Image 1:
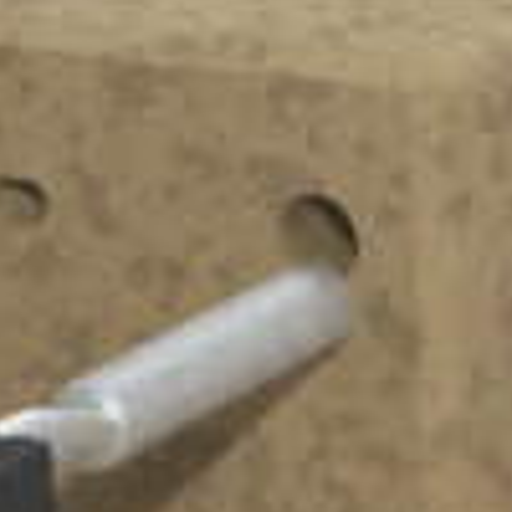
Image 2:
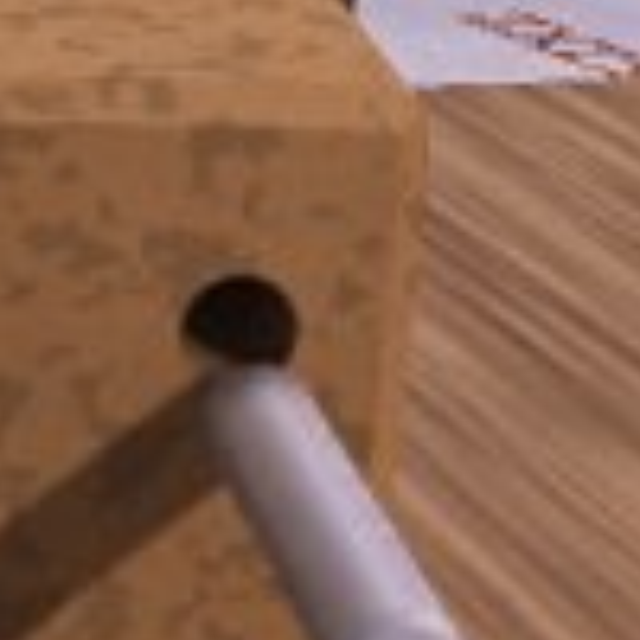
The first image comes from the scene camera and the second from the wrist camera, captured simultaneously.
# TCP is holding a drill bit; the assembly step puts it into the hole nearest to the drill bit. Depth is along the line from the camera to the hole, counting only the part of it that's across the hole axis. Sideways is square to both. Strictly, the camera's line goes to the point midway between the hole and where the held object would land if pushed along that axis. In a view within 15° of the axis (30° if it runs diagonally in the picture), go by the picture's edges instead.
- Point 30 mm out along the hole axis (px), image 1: (76, 353)
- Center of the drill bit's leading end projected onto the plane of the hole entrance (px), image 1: (331, 297)

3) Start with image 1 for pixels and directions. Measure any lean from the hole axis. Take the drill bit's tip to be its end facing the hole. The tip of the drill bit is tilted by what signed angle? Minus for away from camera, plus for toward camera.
-3°

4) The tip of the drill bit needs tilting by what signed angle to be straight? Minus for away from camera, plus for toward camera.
+3°
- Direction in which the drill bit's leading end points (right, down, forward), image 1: [0.52, -0.31, 0.80]
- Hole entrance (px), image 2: (239, 332)

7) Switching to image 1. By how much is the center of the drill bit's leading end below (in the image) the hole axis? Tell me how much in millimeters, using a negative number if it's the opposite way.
4.1
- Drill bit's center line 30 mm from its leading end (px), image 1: (97, 422)
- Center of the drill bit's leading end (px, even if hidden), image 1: (319, 303)
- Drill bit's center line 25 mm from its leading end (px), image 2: (366, 611)
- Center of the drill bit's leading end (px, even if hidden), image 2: (253, 413)
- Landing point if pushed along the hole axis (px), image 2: (248, 403)
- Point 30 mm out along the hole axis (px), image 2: (344, 563)

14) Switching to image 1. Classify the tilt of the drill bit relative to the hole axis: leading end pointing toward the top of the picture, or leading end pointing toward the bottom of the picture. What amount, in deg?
Up, 1°

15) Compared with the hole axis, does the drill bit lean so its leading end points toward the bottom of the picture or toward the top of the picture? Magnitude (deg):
Up, 1°
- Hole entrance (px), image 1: (318, 239)
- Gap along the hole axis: 1.6 mm

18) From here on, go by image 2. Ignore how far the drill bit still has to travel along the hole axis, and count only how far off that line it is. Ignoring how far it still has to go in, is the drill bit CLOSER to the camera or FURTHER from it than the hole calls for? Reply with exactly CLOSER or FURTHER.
FURTHER
